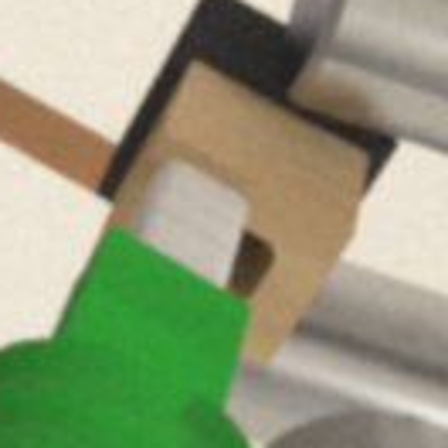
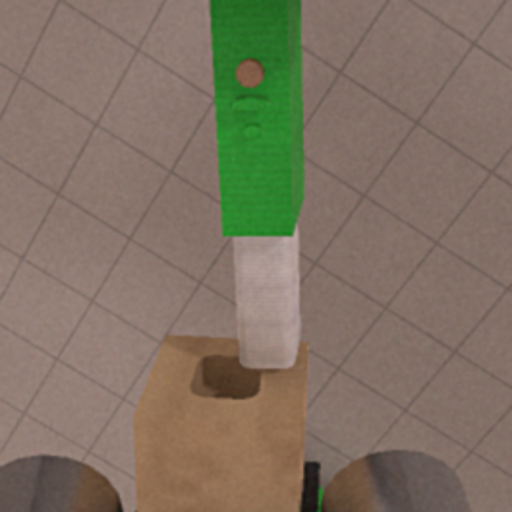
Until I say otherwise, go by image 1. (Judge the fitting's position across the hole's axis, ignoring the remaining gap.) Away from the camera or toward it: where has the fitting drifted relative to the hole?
Toward it
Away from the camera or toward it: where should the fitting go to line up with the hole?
Away from it
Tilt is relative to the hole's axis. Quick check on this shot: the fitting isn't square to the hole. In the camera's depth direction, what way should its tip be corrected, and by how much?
Away from the camera, 3.2°
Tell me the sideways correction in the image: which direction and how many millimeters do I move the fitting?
Right, 2 mm
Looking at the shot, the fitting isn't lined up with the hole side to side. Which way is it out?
Left
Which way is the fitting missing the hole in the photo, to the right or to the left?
It's missing it to the left.
